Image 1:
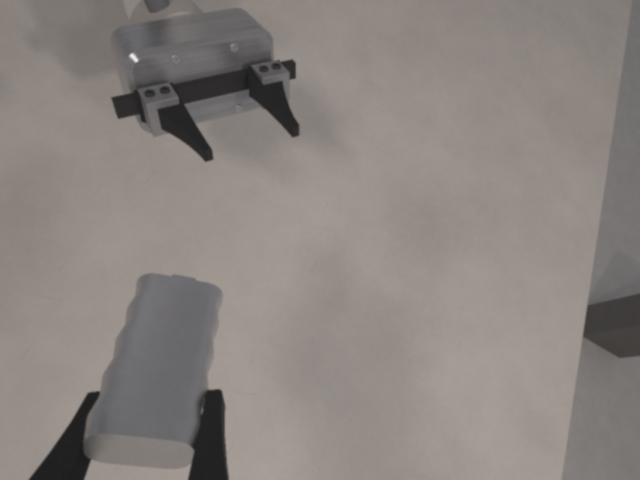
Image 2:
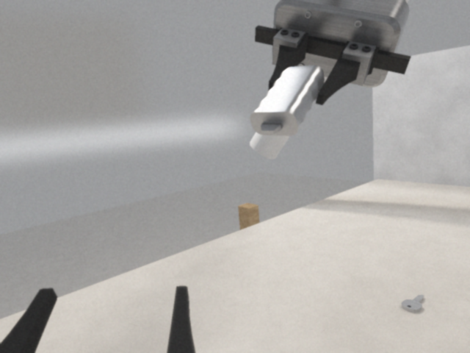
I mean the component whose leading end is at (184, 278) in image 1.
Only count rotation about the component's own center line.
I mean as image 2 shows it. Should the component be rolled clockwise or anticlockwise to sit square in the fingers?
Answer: Clockwise

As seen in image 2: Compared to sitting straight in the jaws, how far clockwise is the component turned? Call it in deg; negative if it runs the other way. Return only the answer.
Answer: -17

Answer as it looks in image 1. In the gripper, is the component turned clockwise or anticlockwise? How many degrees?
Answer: Clockwise, 17°

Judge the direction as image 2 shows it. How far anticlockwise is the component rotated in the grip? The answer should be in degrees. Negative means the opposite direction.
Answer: 17
